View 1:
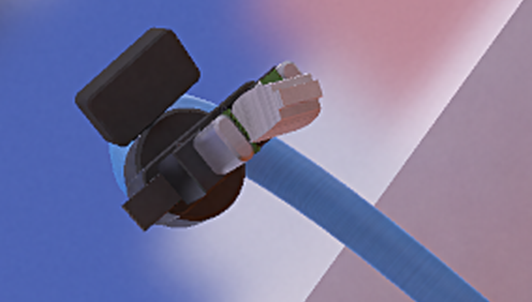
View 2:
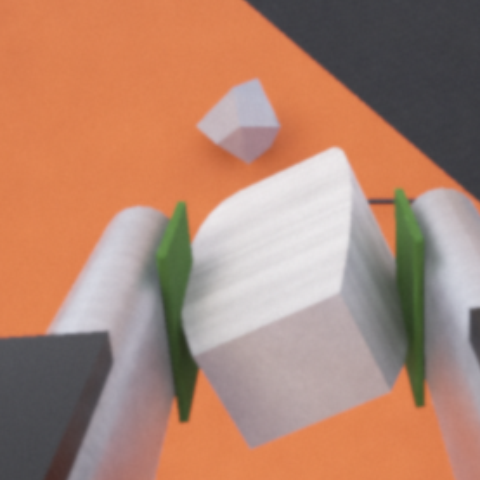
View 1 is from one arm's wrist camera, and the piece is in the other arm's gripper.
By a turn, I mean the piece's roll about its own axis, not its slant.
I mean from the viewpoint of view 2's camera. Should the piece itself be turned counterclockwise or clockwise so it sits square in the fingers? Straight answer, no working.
Clockwise

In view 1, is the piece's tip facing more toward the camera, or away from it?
Toward
